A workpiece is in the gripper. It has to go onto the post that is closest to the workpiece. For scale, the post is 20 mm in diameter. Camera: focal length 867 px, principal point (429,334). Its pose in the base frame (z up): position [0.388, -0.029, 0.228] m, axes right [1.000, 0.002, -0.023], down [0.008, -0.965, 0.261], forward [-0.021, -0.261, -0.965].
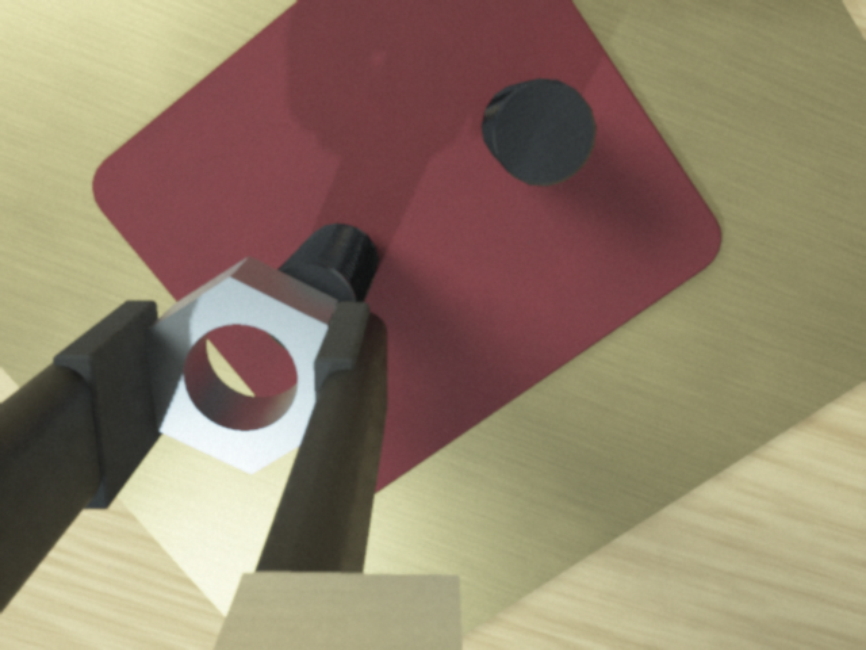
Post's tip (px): (307,309)
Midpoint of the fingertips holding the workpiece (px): (250,366)
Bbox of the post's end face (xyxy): [261, 264, 353, 353]
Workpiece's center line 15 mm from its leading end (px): (243,374)
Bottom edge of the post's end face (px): (309,353)
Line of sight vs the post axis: 16.3 deg
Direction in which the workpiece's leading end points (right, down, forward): [0.00, -0.30, 0.95]
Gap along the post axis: 2.9 mm
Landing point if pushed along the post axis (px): (262,344)
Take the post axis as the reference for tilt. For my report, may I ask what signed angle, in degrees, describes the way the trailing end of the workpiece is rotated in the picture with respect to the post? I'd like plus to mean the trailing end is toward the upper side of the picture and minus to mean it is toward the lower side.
-2.5°
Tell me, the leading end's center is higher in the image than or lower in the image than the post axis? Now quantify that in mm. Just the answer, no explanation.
Lower, 7.1 mm
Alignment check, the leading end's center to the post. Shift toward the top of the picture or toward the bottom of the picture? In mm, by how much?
Up, 7.1 mm
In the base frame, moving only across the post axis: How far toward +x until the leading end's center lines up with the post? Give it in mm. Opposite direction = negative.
9.3
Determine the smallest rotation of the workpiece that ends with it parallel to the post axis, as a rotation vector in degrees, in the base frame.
[-2, -1, 0]
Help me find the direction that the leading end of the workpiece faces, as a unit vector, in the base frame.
[-0.02, 0.04, -1.00]
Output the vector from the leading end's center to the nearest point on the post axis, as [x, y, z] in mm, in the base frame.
[9.3, 7.2, 0.0]
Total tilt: 2.7 deg
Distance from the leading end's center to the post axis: 11.7 mm
